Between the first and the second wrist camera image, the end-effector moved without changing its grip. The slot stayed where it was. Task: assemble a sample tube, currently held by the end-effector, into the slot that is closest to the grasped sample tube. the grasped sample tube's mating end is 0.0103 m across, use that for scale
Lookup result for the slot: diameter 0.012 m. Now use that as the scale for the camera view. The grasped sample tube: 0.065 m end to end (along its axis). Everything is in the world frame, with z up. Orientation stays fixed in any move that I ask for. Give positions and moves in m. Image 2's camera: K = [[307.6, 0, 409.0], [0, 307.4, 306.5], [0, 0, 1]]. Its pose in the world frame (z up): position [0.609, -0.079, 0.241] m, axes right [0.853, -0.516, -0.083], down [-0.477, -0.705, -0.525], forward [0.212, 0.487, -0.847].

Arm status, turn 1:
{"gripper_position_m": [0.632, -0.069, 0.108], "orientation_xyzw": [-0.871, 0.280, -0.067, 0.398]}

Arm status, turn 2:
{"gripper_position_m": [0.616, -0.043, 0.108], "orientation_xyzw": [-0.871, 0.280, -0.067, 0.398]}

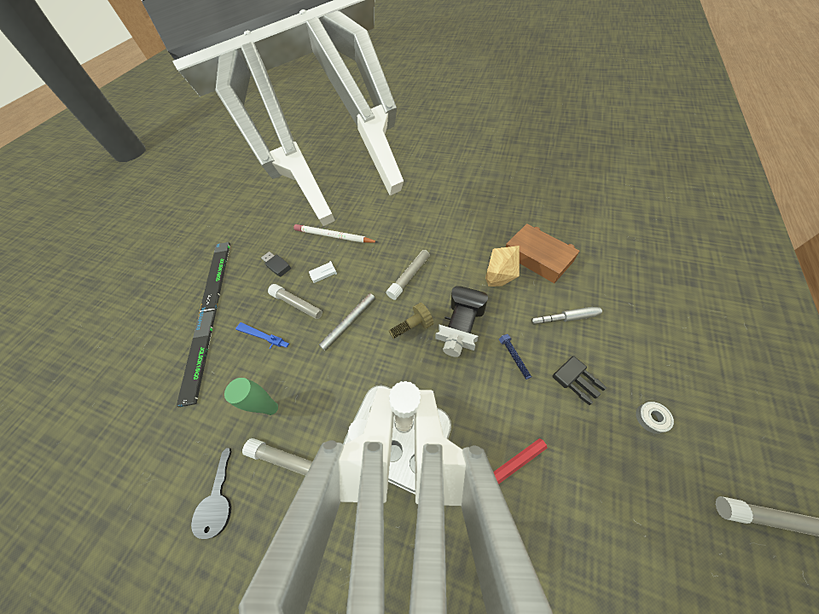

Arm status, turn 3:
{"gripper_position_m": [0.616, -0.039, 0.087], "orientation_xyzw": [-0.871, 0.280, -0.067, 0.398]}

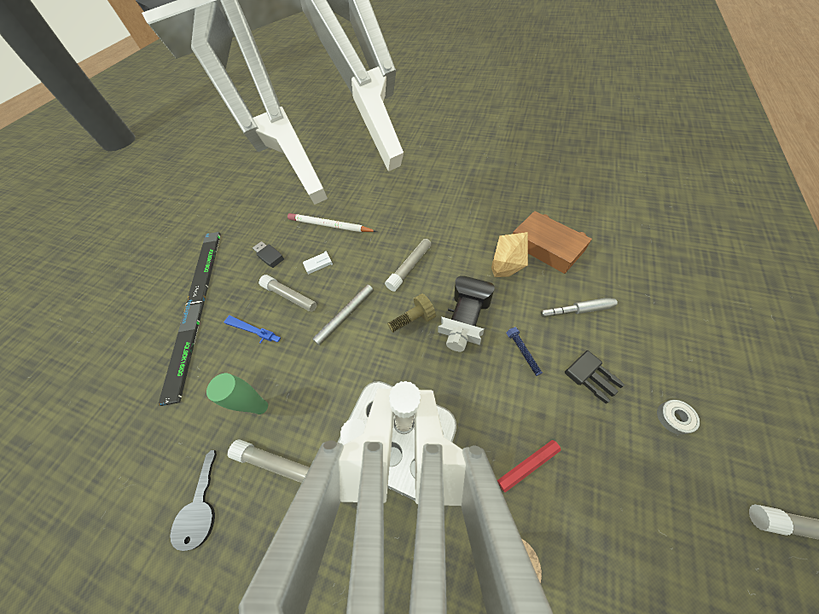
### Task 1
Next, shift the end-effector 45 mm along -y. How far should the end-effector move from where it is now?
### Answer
[0.000, -0.045, 0.000]

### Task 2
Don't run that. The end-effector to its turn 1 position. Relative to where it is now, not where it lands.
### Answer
[0.016, -0.030, 0.021]

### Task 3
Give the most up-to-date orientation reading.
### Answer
[-0.871, 0.280, -0.067, 0.398]

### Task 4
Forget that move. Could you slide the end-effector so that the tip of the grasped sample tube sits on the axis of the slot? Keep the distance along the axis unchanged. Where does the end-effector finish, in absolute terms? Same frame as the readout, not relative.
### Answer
[0.616, -0.039, 0.087]
